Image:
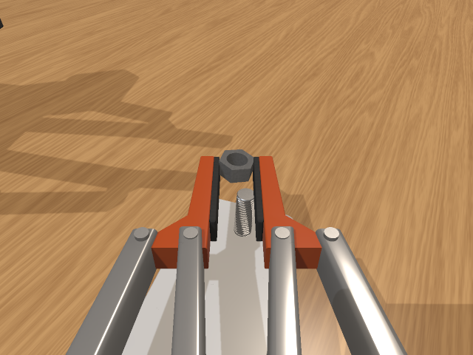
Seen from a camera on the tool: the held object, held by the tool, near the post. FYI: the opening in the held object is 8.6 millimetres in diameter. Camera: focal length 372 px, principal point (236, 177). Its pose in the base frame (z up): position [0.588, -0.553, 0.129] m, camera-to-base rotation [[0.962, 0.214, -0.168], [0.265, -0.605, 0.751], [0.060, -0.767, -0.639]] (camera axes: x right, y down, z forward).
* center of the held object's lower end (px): (235, 172)
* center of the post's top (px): (246, 194)
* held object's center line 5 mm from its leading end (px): (236, 162)
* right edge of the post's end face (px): (255, 194)
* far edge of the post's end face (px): (246, 187)
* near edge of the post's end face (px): (245, 200)
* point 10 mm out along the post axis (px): (248, 175)
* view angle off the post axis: 48°
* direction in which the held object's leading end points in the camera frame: [-0.10, 0.77, 0.64]
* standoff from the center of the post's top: 7.0 mm
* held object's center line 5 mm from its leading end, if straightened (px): (236, 162)
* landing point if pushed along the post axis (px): (234, 185)
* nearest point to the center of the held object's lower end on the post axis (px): (247, 181)
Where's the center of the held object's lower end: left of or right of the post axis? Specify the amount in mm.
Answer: 5.2 mm left
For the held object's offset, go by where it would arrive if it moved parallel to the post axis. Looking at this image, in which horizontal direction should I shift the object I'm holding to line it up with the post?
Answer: To the right.
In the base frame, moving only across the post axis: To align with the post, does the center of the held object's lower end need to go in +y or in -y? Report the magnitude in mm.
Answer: 3.5 mm -y
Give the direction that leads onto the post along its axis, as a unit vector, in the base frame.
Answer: [0.00, 0.00, -1.00]
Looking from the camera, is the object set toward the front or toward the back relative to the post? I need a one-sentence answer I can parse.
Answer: It is set toward the back.
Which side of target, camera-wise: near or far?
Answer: Far.
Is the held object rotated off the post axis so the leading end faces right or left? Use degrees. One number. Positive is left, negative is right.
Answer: +3
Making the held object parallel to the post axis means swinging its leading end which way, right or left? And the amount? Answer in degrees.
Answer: 3° right
